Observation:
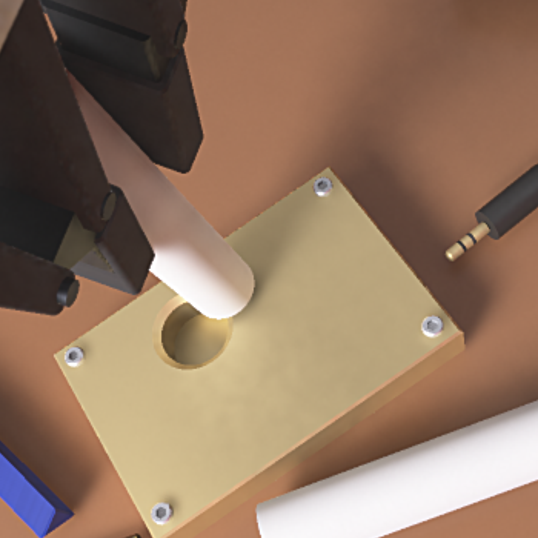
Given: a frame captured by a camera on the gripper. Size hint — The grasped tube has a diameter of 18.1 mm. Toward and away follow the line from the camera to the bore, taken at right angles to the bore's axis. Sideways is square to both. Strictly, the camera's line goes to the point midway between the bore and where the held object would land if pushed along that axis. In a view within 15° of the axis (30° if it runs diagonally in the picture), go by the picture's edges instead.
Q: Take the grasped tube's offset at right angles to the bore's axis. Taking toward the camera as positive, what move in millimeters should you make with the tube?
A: 2.4 mm

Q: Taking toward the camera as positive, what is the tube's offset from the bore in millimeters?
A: -2.4 mm

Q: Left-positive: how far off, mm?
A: -13.9 mm

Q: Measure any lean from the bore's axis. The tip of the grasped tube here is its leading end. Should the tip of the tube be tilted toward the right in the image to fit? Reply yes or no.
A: no
